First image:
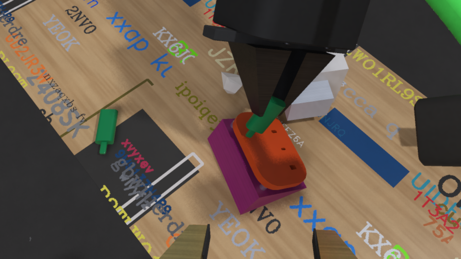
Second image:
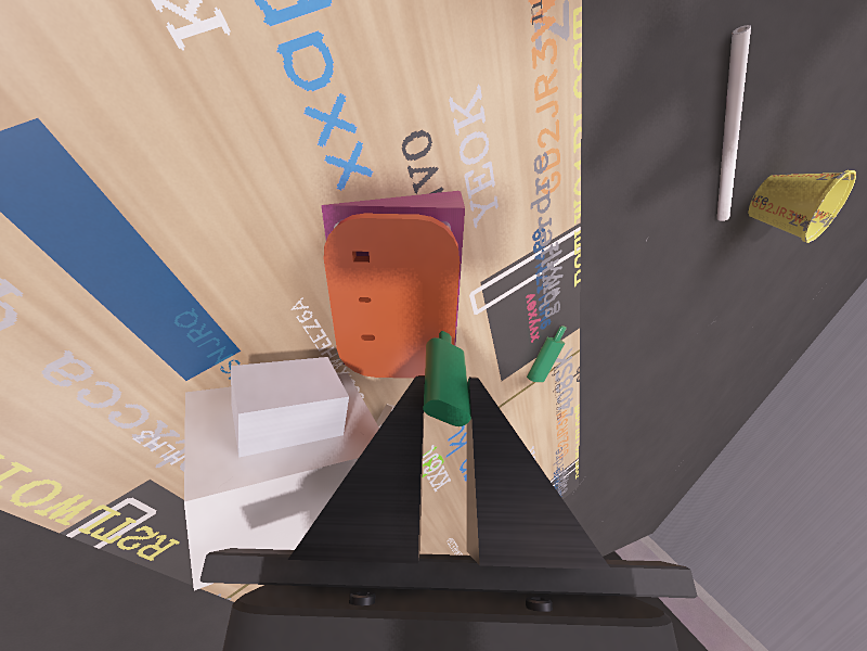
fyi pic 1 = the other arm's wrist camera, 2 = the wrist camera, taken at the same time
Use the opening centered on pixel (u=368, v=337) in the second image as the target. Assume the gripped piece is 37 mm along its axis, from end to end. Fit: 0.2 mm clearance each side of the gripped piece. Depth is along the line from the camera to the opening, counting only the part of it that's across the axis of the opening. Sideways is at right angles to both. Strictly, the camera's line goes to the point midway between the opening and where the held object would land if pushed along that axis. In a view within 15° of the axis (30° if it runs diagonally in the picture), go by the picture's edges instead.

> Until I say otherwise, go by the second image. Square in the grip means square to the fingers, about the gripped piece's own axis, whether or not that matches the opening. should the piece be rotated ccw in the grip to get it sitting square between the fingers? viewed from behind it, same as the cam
yes
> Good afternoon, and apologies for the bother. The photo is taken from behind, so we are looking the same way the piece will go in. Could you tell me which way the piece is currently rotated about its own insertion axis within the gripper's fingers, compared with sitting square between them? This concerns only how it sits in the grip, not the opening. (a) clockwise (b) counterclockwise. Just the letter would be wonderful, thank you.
a
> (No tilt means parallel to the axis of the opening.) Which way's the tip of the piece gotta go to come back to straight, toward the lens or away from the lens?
Away
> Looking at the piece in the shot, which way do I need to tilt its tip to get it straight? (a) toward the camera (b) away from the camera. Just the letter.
b
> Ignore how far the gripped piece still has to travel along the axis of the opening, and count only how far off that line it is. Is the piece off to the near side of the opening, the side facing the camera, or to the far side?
near
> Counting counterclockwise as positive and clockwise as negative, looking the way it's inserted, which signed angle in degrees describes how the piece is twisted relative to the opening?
-29.4°
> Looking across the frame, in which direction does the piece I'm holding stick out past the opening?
To the right.
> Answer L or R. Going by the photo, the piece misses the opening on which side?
R
